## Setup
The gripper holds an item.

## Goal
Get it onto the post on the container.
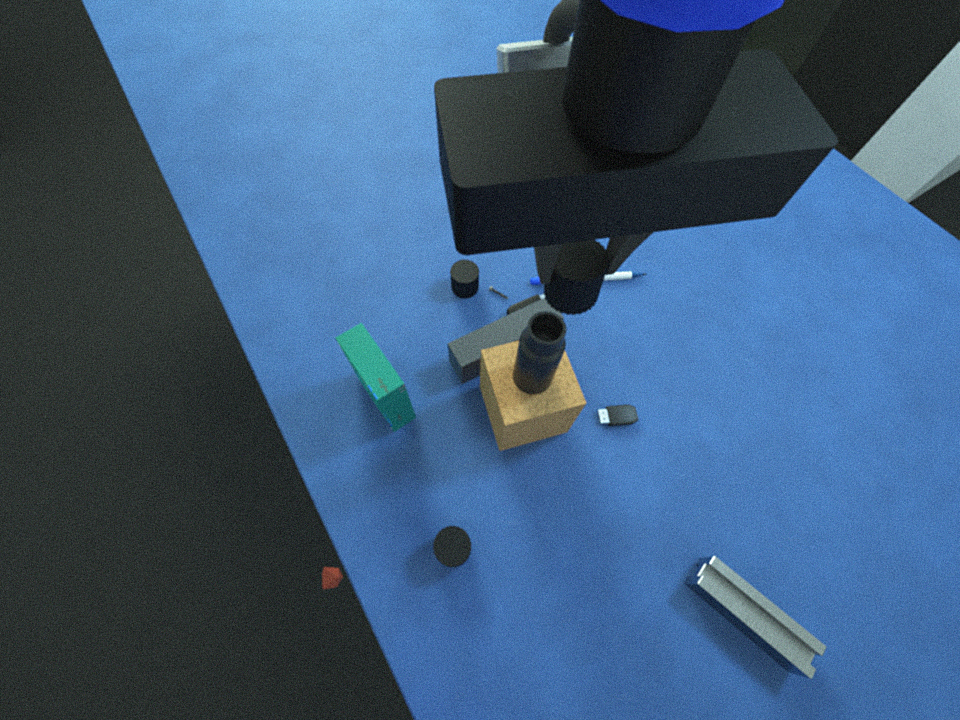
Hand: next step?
Swing the item's upper end 4° to the right, pivoting on its lower end. Move the item 8 mm to the left and 1 mm further from the camera. Then guide it straight on.
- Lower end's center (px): (570, 292)
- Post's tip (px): (547, 327)
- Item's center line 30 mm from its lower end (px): (578, 258)
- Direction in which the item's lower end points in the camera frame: [0.04, 0.48, 0.88]
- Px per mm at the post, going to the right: 1.5
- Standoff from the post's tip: 48 mm
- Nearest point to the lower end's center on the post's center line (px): (558, 287)
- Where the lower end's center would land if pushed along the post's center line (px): (557, 331)
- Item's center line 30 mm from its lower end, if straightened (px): (581, 260)
